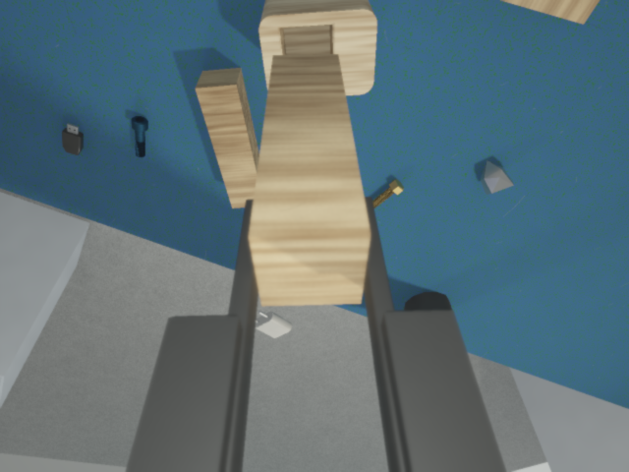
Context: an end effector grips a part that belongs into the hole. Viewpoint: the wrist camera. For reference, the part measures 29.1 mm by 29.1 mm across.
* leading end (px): (306, 86)
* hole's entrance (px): (307, 54)
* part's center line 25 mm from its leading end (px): (306, 112)
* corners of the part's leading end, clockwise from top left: (272, 55), (338, 53), (336, 114), (277, 115)
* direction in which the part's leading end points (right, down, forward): [-0.03, -0.72, 0.70]
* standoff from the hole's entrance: 59.4 mm
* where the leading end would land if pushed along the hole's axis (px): (305, 41)

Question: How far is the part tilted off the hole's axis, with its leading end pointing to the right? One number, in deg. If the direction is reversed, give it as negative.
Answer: 0

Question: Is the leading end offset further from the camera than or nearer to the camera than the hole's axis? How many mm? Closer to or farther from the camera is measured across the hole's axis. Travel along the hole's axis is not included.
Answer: nearer, 7.4 mm

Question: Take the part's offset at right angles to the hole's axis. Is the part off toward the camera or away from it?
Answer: toward

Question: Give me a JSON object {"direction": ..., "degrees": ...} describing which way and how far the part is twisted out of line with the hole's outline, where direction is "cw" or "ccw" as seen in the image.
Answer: {"direction": "cw", "degrees": 3}

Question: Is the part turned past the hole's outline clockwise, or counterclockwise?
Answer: clockwise

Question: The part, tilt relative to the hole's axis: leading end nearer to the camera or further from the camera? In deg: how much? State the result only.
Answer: 0°
